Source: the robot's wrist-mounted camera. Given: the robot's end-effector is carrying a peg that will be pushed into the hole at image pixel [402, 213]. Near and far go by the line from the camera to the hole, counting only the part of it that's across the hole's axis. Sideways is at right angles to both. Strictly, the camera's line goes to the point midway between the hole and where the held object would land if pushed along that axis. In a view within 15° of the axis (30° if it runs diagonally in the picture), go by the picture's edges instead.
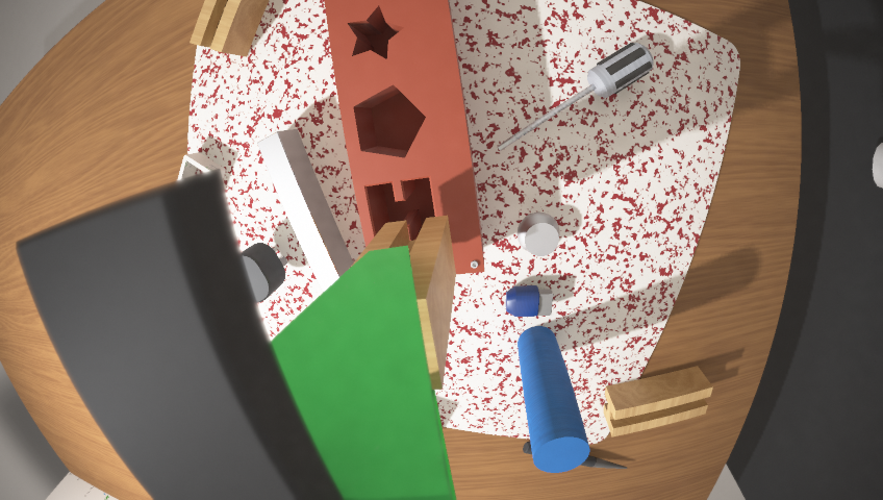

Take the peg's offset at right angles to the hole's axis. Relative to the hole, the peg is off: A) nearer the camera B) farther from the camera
B
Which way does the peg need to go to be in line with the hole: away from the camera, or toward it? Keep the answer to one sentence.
It needs to go toward the camera.
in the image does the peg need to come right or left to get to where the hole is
left
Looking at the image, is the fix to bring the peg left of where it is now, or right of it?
The fix is to bring it left.
